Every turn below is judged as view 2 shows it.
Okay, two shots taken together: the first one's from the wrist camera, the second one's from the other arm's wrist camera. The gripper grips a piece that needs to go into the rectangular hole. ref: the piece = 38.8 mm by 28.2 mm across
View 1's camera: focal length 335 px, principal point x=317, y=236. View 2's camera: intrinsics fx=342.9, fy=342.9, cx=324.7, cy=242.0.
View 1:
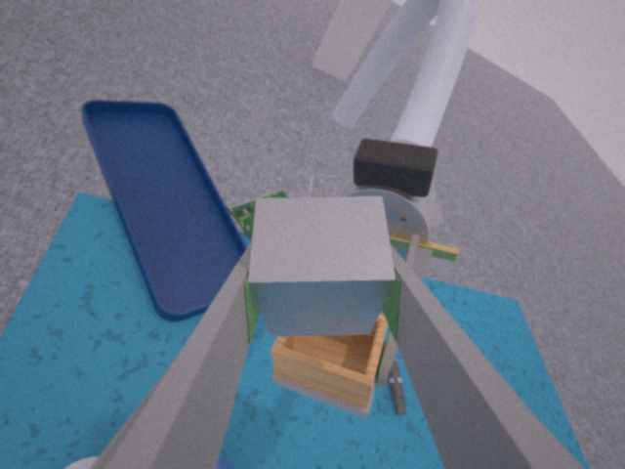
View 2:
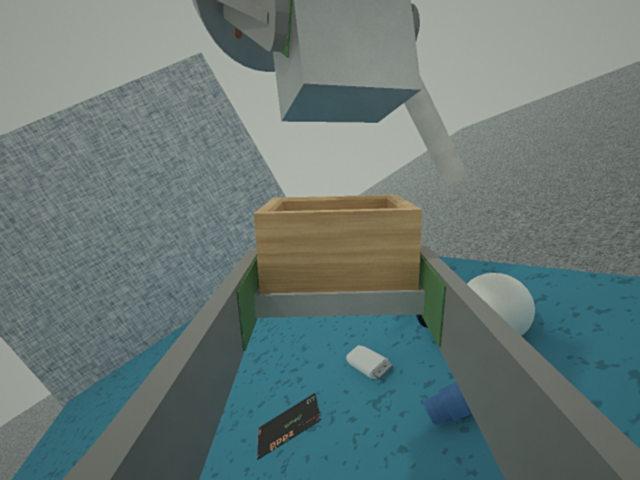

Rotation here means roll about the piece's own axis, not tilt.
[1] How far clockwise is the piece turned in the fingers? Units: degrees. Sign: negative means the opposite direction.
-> 0
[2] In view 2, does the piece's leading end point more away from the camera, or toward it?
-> toward
